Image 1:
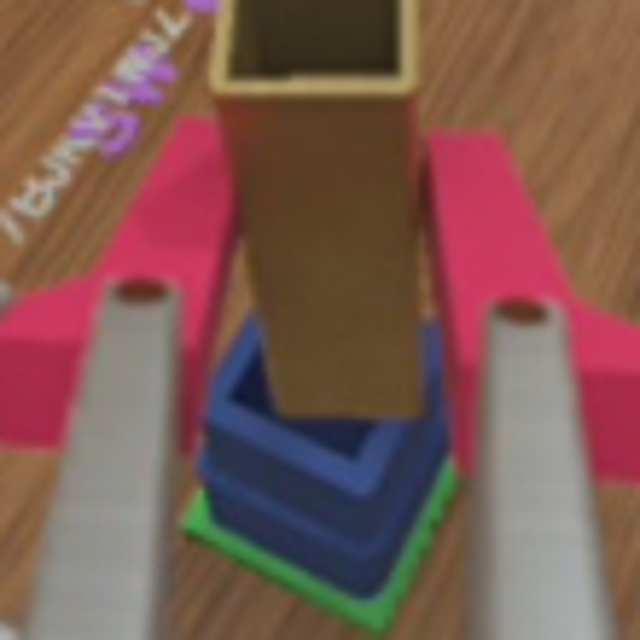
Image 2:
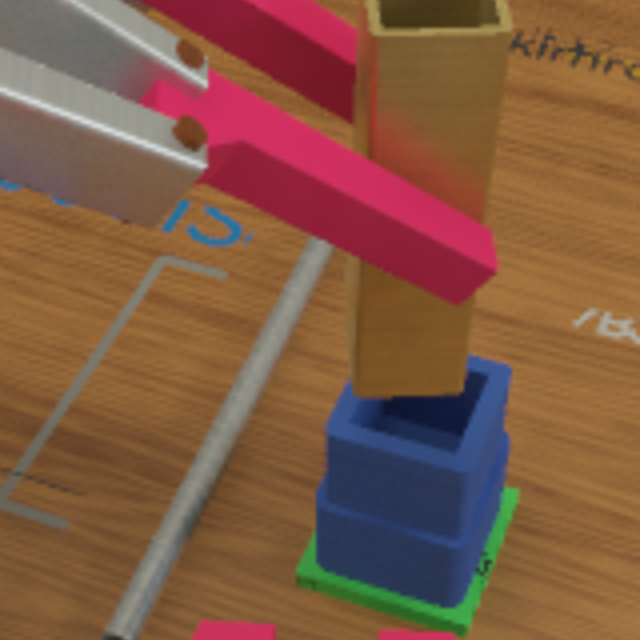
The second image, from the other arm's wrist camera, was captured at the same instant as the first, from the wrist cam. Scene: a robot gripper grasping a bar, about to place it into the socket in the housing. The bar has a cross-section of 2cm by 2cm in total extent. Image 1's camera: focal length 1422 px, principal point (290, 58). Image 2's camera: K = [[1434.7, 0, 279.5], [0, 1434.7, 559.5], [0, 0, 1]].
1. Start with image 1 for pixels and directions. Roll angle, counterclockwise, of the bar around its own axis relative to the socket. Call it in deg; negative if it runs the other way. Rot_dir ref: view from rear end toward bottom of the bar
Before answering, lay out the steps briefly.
Across its bottom, its midline runs from (277, 348) to (422, 350)
Matched to the socket, that would run from (286, 321) to (415, 378)
So it's rolled about 25° counterclockwise
Answer: 25
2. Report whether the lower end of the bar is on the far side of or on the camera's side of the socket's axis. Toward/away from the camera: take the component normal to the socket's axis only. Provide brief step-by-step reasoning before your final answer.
Image 1: bottom at (349, 349), socket at (323, 370)
Image 2: bottom at (402, 357), socket at (419, 399)
Let g be the gap along the axis, d the offset away from image 1's camera, and s the offset to the right in image 1
s ≈ 3.9 mm
In image 1 it looks 2.5 mm out along the axis: 0.43 g + 0.9 d - 0.02 s = 2.5
In image 2 it looks 7.4 mm out along the axis: 0.67 g + 0.18 d - 0.72 s = 7.4
Solving: g = 16.6 mm, d = -5.1 mm
Answer: camera's side
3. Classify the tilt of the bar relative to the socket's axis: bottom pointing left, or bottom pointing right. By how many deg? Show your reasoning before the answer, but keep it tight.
Bottom at (349, 349)
50 mm back along its center line: (328, 138)
If it were straight, that would be at (344, 147)
The difference has a component of 14.8 px left
At about 9.03 px/mm, that's 14.8 / 9.03 = 1.6 mm
Its rear end leans asin(1.6 / 50) = 2° that way, so its bottom points right
Answer: 2° right
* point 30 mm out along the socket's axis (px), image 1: (317, 271)
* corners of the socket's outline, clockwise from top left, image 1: (293, 284), (419, 340), (356, 463), (225, 399)
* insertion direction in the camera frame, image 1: [0.05, 0.61, 0.79]
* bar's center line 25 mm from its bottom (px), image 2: (412, 249)
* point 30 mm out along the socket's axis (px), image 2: (428, 284)
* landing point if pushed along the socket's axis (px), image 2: (398, 416)
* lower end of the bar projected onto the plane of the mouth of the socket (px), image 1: (351, 399)
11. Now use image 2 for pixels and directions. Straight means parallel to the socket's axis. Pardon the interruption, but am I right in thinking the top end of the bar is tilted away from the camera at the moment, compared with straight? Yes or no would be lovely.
Yes
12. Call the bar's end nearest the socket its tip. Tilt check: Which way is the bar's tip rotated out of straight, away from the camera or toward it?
The tip is rotated 2° toward the camera.
